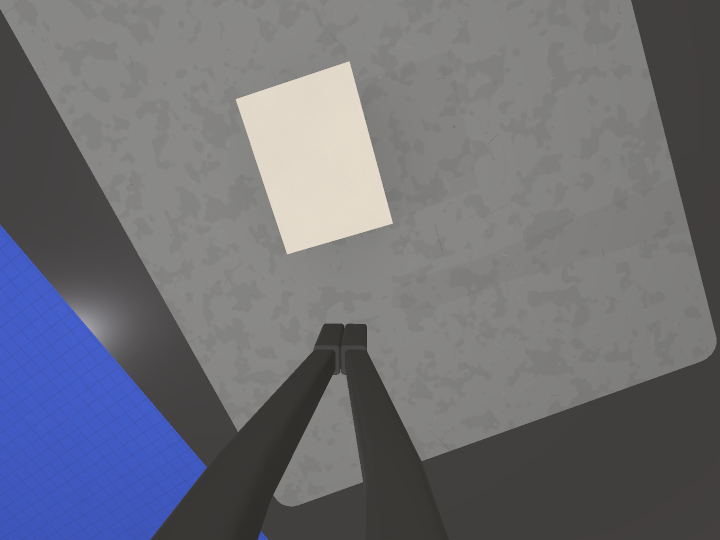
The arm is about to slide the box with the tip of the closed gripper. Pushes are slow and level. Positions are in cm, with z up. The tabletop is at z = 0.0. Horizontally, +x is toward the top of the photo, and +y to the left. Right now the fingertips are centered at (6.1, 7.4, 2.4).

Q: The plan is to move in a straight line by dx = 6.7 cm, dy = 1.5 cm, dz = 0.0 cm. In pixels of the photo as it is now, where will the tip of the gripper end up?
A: (310, 191)

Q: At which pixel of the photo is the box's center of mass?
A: (322, 169)

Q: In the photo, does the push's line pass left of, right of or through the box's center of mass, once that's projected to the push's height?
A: Left of it

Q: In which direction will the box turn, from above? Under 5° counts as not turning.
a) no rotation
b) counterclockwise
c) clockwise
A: c

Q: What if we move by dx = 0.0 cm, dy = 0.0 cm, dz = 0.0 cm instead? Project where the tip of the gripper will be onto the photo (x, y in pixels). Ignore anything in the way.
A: (344, 334)
